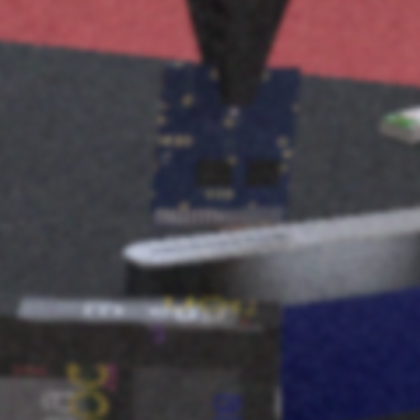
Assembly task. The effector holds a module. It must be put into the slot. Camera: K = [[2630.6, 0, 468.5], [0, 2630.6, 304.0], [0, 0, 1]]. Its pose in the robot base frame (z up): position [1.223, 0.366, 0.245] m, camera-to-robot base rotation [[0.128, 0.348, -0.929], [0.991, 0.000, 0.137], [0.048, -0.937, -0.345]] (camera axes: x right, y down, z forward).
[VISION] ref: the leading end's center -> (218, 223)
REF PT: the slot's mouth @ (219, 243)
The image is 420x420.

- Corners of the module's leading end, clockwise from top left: (149, 223), (283, 222), (286, 223), (151, 225)
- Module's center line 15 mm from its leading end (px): (224, 166)
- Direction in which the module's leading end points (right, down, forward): [-0.11, 0.96, 0.25]
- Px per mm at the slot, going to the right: 3.9
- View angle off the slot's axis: 71°
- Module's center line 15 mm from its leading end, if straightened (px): (219, 167)
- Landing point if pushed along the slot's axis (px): (218, 242)
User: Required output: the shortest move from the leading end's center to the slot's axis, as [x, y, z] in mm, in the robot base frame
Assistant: [1.0, 0.4, 0.0]
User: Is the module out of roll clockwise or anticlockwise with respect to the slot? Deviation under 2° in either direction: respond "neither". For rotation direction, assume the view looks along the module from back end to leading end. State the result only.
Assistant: neither
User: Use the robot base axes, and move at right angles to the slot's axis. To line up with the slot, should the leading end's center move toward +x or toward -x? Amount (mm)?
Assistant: Hard to tell from this view: somewhere between 5.0 mm -x and 7.0 mm +x. I'd look again from closer, or from another side.
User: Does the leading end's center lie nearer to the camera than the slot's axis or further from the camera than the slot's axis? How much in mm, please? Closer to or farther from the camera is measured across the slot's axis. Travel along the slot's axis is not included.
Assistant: Hard to tell from this view: probably between 9.0 mm nearer and 3.0 mm further. I'd look again from closer, or from another side.
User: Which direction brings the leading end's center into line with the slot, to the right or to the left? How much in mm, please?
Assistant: 0.4 mm right
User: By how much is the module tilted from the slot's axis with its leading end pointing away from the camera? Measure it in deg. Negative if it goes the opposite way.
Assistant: -5
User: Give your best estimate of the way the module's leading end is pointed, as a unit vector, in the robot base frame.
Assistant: [0.09, -0.08, -0.99]
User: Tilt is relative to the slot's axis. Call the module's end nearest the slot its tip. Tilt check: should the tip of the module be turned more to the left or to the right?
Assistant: right
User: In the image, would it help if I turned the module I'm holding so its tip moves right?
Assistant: Yes
